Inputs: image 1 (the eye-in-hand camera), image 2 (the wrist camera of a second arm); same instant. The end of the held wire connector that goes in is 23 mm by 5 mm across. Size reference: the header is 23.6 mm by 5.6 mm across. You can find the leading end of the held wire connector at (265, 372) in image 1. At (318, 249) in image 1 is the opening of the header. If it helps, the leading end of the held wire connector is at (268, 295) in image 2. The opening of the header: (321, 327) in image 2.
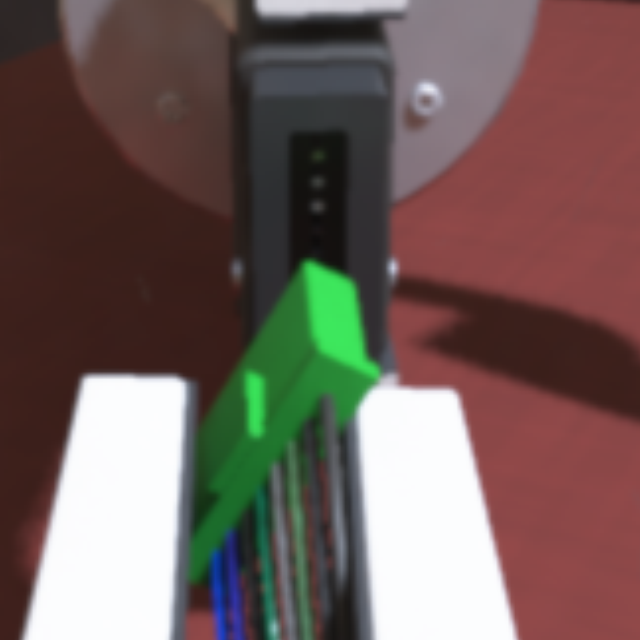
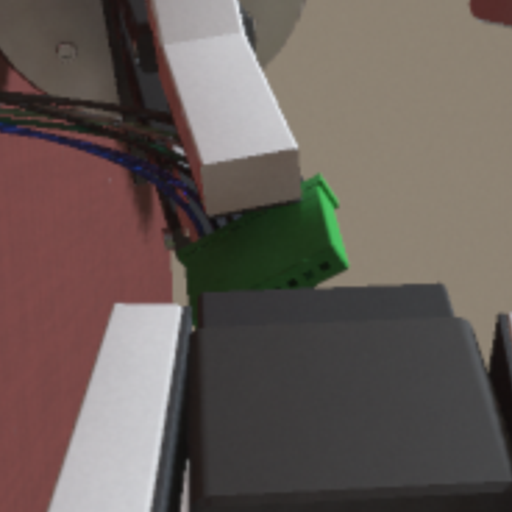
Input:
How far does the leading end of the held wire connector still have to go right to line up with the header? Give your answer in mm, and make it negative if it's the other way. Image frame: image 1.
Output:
+5.6
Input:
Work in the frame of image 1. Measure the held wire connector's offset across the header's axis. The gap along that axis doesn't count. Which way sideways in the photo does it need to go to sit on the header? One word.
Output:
right
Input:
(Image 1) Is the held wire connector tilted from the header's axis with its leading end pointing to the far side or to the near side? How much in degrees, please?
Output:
2° to the near side
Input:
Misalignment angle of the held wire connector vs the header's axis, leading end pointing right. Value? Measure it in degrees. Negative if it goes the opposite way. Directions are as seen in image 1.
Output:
-1
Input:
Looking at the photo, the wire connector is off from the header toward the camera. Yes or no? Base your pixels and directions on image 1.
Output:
No
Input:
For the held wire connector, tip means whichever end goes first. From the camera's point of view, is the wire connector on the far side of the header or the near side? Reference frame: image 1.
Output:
The far side
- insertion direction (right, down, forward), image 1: [0.03, -0.53, 0.85]
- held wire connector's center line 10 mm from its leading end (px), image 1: (268, 433)
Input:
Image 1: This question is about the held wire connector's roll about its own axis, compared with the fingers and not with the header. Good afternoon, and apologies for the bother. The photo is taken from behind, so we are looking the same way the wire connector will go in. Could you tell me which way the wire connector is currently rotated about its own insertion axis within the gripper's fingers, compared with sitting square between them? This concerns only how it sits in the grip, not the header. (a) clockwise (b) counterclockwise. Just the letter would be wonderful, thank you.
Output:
a
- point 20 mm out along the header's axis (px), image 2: (305, 235)
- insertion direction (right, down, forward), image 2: [0.07, 0.64, -0.77]
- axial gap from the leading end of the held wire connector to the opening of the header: 13.6 mm
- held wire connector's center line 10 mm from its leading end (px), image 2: (261, 252)
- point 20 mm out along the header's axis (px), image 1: (328, 349)
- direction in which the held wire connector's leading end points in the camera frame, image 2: [0.11, 0.64, -0.76]
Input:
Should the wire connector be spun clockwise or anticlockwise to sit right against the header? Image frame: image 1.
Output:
anticlockwise
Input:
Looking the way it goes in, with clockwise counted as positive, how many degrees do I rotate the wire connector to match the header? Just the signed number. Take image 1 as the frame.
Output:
-30
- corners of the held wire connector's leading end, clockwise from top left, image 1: (305, 258), (355, 283), (228, 476), (181, 455)
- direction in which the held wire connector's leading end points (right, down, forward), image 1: [0.02, -0.56, 0.83]
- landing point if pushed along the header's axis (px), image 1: (263, 304)
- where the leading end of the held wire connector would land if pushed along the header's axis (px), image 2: (276, 361)
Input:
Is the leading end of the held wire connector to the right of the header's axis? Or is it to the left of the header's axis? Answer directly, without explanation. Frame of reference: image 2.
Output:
left
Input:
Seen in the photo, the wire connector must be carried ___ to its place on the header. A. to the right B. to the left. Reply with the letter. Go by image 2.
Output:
A
